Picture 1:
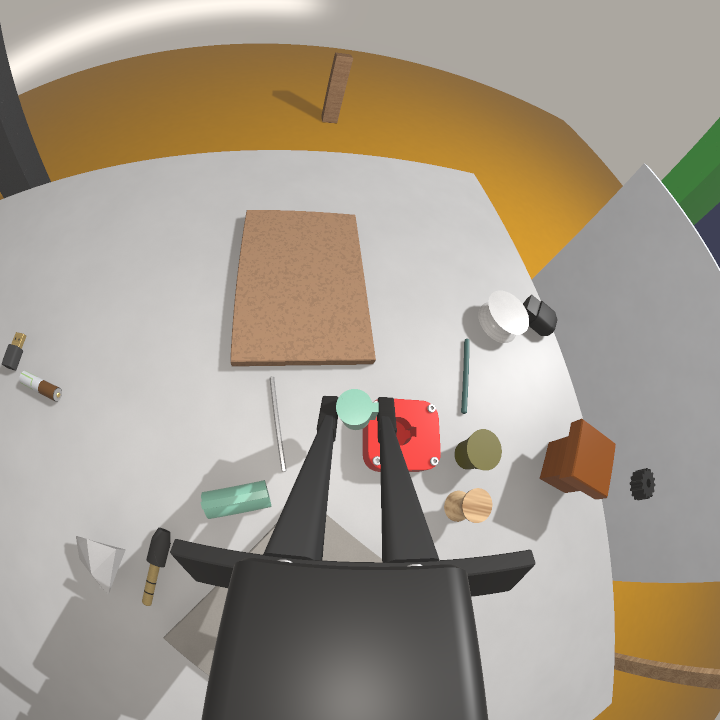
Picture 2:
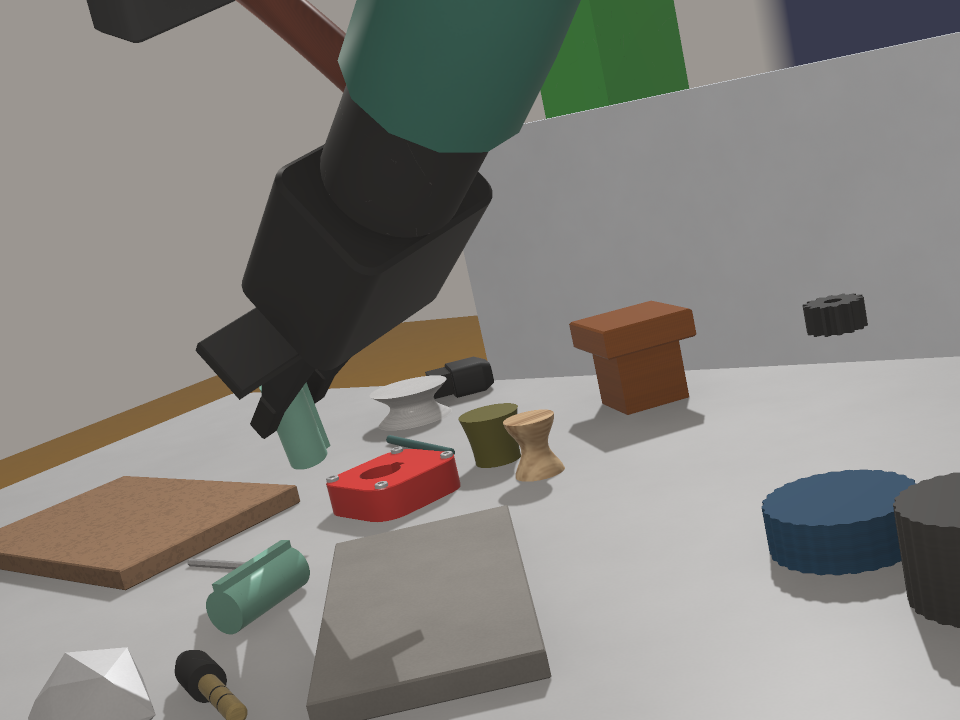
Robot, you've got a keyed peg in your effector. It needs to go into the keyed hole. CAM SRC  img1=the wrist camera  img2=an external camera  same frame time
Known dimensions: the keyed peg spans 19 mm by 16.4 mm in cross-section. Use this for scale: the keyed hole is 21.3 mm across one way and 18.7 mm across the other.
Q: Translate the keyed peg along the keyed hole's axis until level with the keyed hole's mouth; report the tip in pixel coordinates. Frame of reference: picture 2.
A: (318, 496)

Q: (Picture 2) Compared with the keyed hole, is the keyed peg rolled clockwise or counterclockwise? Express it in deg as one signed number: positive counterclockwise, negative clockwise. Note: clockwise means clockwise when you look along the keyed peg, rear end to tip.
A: 0

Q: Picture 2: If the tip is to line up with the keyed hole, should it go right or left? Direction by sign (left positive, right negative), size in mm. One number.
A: -28.1

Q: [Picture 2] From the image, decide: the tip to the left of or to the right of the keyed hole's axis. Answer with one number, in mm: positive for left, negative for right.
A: 28.1

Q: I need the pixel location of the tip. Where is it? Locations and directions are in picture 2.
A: (308, 458)

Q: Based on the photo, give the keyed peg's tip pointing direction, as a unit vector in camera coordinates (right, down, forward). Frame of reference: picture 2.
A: [0.26, 0.86, 0.44]

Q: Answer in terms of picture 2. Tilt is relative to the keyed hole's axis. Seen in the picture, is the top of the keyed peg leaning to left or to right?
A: left

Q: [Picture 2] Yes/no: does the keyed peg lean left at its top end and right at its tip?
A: yes

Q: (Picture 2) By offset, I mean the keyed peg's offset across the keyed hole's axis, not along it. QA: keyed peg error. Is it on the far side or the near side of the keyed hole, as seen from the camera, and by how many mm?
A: Near side, 13.9 mm

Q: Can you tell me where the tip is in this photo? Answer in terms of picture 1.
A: (355, 415)

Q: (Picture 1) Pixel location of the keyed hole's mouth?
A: (398, 431)

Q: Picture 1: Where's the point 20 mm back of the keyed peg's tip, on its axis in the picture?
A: (355, 411)

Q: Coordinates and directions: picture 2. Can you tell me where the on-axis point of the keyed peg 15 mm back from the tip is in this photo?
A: (297, 428)

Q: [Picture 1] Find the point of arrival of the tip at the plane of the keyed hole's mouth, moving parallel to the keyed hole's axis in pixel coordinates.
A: (350, 422)

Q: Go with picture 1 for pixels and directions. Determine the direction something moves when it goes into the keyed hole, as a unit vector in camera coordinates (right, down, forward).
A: [-0.24, 0.39, 0.89]

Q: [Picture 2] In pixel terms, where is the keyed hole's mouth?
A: (380, 471)

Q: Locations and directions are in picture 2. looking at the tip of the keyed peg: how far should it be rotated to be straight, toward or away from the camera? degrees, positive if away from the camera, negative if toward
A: -15°

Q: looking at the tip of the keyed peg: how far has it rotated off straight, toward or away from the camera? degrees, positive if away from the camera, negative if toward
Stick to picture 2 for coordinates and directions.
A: +15°

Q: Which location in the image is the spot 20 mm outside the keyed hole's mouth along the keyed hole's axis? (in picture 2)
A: (369, 428)
